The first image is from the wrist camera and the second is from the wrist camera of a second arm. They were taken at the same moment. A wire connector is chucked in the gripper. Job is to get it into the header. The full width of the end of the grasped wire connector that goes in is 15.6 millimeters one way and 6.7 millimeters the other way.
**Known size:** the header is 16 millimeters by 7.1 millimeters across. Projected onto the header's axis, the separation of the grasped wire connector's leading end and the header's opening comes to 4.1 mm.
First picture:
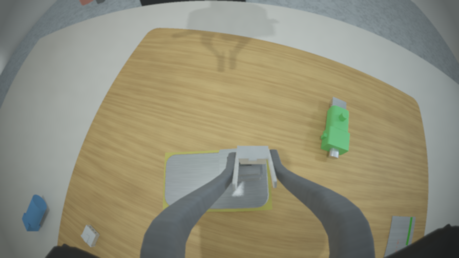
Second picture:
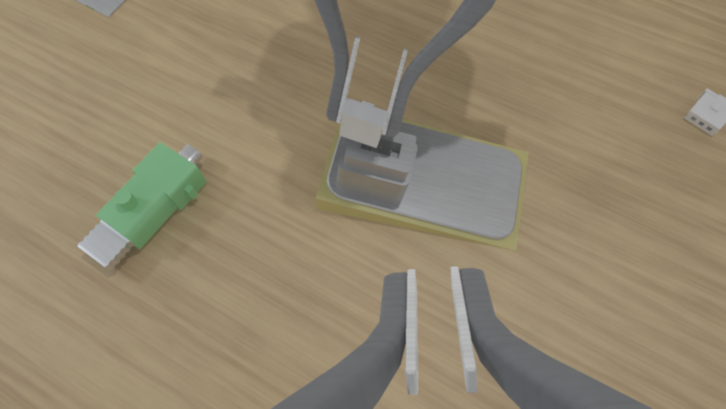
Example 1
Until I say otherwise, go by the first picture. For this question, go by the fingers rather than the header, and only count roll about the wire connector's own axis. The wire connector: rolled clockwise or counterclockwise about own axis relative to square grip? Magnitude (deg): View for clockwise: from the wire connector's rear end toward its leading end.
Clockwise, 4°

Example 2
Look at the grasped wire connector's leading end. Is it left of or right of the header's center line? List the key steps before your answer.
Leading end at (253, 159), header at (239, 161)
Gap along the axis ≈ 4.1 mm
Pushed straight in, it lands at (253, 160)
Its miss has a component of 14.0 px right
Scale that way ≈ 1.52 px/mm
Offset = 14.0 / 1.52 = 9.2 mm
Final answer: Right

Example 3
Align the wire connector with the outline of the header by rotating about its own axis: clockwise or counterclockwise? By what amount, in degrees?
Counterclockwise, 4°

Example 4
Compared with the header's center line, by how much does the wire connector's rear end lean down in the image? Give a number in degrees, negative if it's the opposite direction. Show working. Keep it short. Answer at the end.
Leading end at (253, 159)
10 mm back along its center line: (252, 155)
If it were straight, that would be at (252, 155)
The difference has a component of 0.2 px up in the image
At about 1.67 px/mm, that's 0.2 / 1.67 = 0.1 mm
Its rear end leans asin(0.1 / 10) = 1° that way, so its leading end points down in the image
Final answer: -1

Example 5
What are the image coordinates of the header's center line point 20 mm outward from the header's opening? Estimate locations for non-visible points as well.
(235, 154)

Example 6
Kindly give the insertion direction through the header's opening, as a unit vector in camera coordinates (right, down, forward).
[0.14, 0.37, 0.92]

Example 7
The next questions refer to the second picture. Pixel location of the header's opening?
(381, 146)

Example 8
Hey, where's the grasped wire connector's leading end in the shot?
(360, 135)

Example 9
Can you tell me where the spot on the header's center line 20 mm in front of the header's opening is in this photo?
(388, 119)

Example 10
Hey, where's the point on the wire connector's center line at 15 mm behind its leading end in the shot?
(364, 115)

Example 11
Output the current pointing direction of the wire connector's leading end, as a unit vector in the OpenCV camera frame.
[-0.10, 0.38, 0.92]

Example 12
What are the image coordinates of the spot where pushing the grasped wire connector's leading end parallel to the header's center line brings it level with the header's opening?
(359, 140)

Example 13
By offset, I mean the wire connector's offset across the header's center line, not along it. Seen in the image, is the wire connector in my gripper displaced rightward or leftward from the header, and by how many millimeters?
Leftward, 9.2 mm
